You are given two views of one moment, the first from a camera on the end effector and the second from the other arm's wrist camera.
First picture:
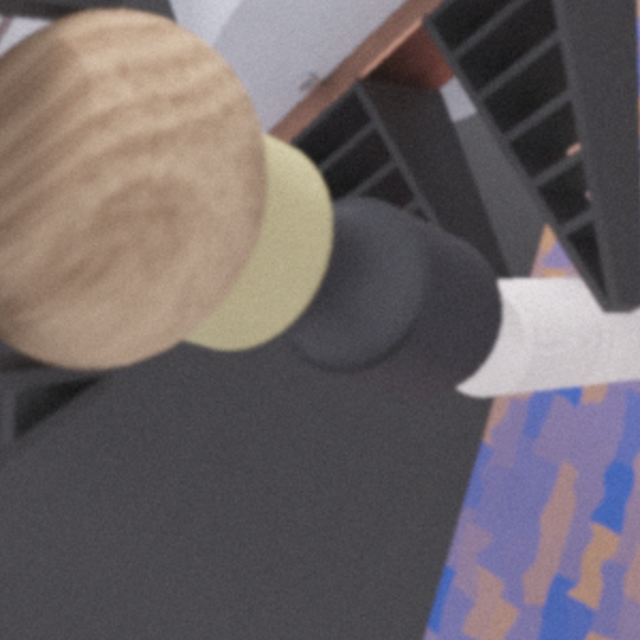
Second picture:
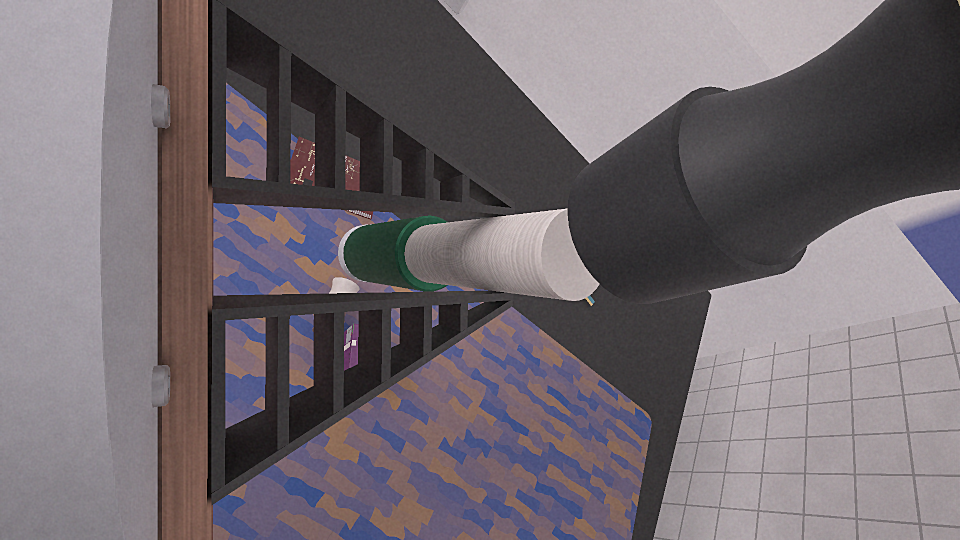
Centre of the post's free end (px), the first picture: x=474, y=338
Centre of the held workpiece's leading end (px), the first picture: x=420, y=313
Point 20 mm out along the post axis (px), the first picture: x=375, y=345
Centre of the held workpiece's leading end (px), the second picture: x=629, y=229
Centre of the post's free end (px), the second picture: x=576, y=254
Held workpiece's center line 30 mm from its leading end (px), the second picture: x=873, y=119
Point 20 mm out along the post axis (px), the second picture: x=681, y=255
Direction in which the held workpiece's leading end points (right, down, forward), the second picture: [-0.41, 0.25, 0.87]
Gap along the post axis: 13.4 mm
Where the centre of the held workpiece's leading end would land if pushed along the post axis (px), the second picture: x=565, y=232
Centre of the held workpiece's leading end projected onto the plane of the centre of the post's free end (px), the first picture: x=485, y=309

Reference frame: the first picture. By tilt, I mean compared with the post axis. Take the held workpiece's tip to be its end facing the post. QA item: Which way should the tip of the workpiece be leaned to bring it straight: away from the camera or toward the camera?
The tip should be leaned 12° toward the camera.

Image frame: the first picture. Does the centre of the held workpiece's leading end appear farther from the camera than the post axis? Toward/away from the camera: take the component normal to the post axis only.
No

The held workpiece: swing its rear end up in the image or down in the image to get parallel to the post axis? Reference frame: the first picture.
Down

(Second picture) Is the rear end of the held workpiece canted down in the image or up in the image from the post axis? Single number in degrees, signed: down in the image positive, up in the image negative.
-16
